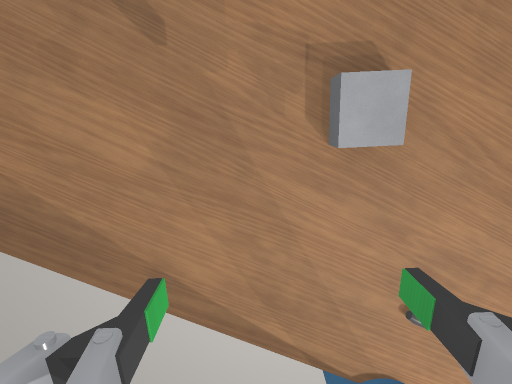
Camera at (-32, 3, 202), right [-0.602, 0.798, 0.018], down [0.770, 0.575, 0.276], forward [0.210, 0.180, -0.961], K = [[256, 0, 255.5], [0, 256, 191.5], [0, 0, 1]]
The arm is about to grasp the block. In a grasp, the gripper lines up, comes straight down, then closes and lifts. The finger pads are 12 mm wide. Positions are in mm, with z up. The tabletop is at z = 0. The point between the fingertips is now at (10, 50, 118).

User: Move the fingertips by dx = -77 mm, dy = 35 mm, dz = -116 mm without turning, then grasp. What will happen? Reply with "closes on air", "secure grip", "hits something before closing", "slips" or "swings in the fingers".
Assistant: secure grip
